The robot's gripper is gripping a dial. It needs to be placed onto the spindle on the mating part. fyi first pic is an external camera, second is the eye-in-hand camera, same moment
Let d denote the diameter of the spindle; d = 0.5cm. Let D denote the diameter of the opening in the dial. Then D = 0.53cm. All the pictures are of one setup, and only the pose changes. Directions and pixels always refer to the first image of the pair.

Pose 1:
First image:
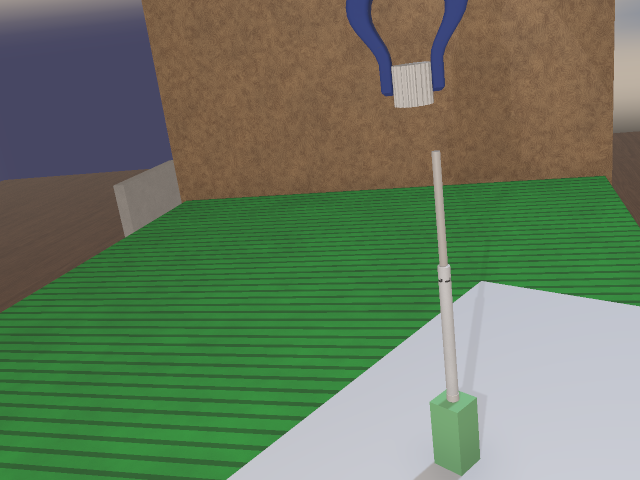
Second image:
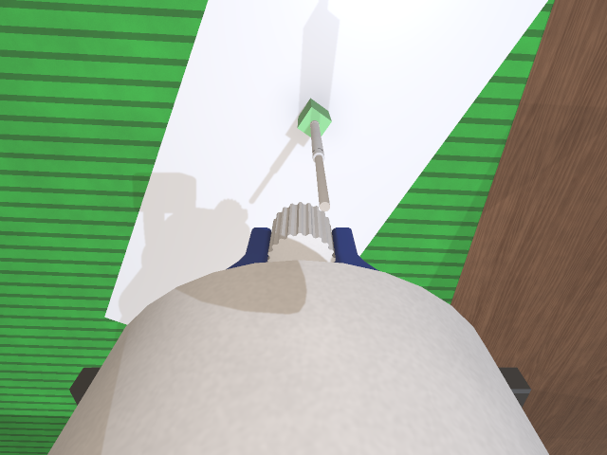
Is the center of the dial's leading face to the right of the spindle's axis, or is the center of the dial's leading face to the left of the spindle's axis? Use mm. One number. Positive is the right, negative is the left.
-10.3
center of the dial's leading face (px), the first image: (414, 104)
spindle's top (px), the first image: (435, 151)

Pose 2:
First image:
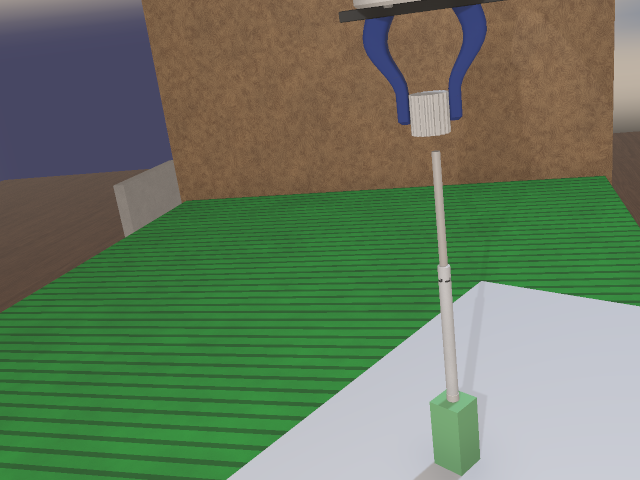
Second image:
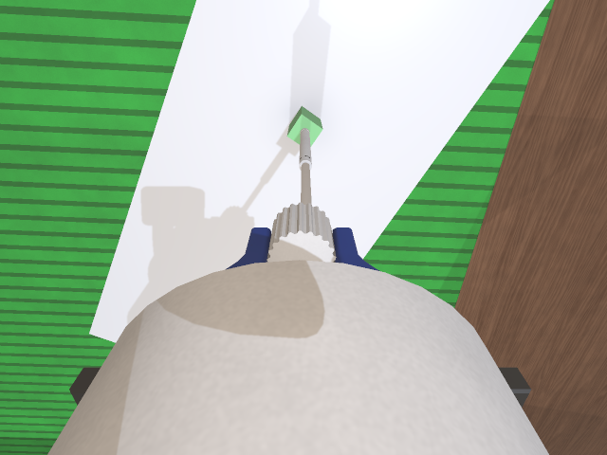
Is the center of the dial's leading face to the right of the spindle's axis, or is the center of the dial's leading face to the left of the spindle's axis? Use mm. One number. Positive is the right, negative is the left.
-1.9
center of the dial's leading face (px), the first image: (431, 133)
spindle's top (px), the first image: (435, 151)
